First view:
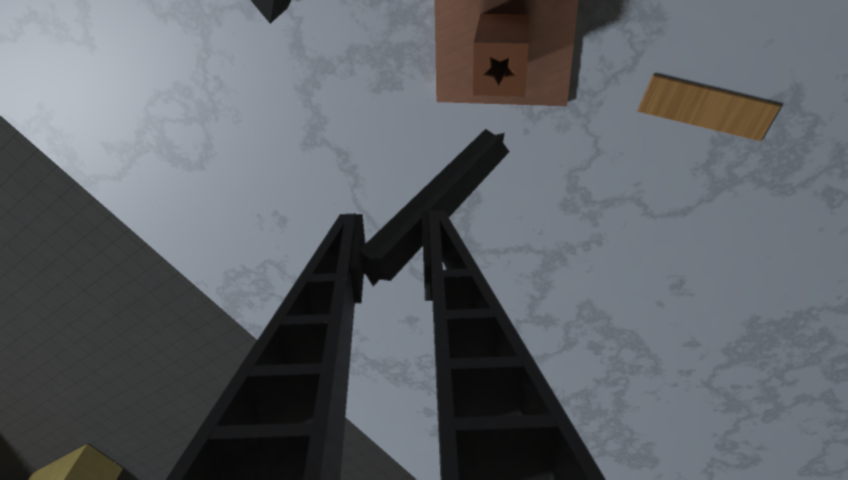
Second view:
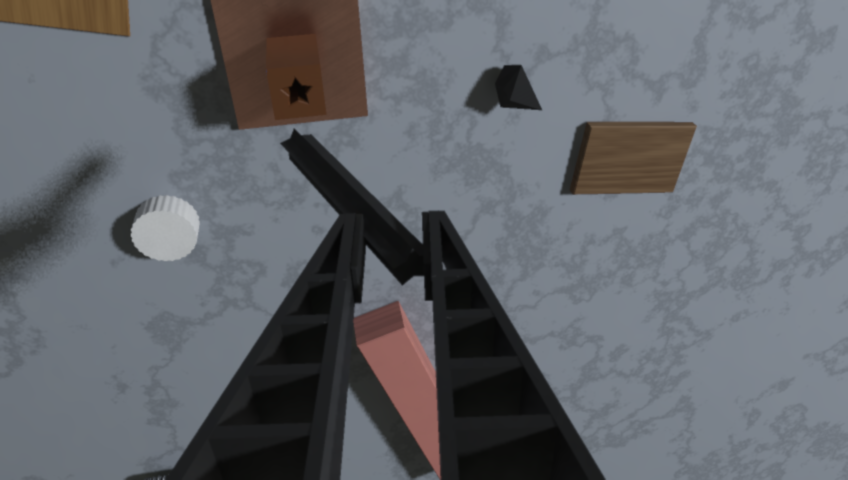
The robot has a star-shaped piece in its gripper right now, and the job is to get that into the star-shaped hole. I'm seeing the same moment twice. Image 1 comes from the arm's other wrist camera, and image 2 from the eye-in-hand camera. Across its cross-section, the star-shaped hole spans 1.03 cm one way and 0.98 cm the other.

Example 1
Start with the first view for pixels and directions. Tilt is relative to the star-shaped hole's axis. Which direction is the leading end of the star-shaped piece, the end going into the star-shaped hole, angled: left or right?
right

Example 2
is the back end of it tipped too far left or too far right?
left

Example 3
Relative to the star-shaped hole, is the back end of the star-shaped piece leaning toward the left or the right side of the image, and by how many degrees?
Toward the left side, 21 degrees

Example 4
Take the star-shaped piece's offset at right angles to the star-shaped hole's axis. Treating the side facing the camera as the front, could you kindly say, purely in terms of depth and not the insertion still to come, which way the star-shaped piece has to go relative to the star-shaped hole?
Toward the front

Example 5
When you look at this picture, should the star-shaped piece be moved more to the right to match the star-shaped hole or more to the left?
left

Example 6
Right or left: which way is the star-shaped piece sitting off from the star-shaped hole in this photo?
right

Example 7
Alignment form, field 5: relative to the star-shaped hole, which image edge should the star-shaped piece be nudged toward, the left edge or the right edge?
Left edge
